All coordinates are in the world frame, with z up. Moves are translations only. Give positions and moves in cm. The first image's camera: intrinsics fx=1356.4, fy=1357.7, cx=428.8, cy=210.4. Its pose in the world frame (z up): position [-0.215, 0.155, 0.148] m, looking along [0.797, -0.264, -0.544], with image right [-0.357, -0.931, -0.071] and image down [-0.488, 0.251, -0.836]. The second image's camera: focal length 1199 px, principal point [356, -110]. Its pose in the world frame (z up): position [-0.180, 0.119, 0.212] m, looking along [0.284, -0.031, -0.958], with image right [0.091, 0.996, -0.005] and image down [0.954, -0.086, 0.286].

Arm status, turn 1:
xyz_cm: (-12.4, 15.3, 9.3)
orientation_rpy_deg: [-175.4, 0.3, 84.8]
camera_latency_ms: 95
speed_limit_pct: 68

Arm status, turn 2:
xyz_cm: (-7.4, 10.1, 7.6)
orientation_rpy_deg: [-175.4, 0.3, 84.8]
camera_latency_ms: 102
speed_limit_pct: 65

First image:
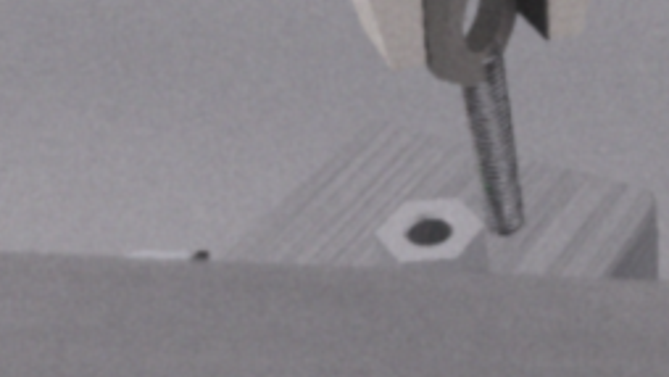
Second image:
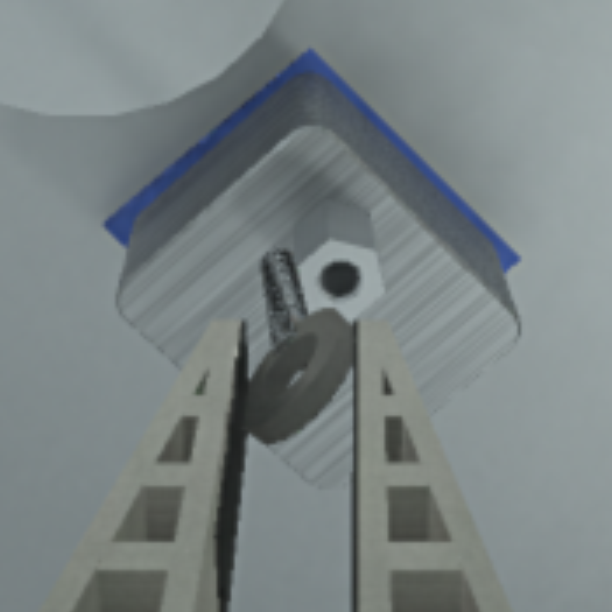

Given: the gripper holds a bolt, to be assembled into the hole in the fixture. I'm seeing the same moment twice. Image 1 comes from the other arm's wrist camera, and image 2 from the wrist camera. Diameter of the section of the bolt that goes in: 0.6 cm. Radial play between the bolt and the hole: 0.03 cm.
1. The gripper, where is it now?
(-7.4, 10.1, 7.6)
